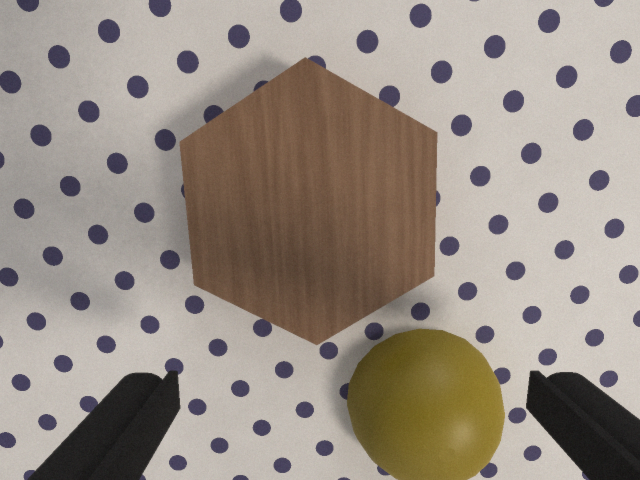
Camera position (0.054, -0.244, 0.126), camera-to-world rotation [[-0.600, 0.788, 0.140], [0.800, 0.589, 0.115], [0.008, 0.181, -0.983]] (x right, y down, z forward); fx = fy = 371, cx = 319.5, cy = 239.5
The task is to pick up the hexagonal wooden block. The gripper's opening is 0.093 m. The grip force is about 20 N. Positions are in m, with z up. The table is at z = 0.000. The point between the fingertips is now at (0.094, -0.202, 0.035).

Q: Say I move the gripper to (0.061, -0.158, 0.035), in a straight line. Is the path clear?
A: Yes
